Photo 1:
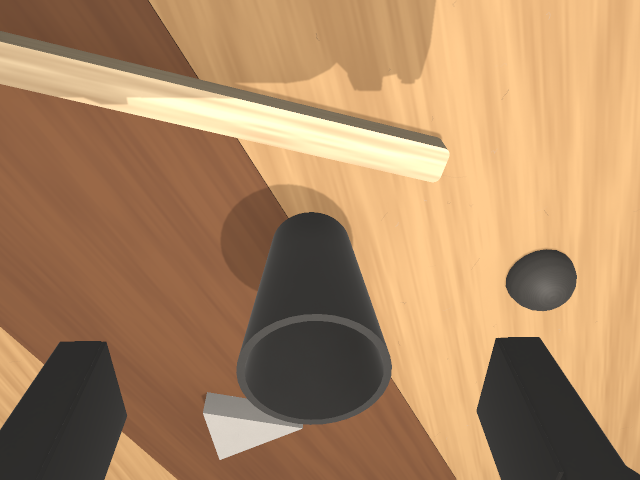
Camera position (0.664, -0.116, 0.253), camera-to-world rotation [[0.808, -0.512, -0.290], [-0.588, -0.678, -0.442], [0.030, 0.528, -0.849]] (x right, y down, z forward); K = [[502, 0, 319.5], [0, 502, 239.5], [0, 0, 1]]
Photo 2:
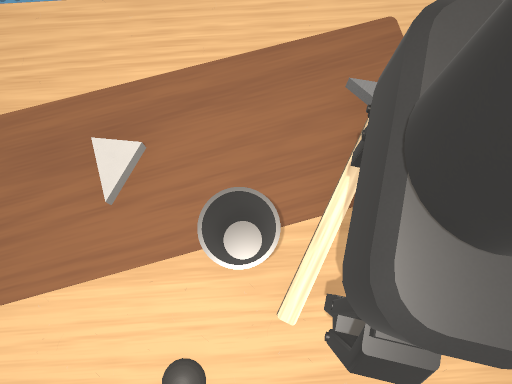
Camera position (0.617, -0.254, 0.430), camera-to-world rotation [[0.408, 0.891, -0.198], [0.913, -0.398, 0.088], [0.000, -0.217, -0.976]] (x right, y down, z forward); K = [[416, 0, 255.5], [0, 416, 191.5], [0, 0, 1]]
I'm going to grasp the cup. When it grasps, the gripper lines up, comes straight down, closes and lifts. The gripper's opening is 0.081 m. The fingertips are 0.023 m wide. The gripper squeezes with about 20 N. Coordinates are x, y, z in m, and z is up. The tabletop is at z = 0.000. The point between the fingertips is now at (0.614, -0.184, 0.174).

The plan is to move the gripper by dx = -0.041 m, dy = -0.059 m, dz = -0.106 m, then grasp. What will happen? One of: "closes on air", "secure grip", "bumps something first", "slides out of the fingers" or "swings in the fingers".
secure grip

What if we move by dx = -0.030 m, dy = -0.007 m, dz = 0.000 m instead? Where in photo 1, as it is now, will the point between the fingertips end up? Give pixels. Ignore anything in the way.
(224, 448)

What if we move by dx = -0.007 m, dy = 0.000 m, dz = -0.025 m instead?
(281, 319)

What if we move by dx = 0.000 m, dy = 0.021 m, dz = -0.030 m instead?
(253, 242)

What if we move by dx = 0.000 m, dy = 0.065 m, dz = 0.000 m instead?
(65, 158)

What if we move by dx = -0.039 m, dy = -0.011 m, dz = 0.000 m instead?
(209, 469)

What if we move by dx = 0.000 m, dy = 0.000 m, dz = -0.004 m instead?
(303, 363)
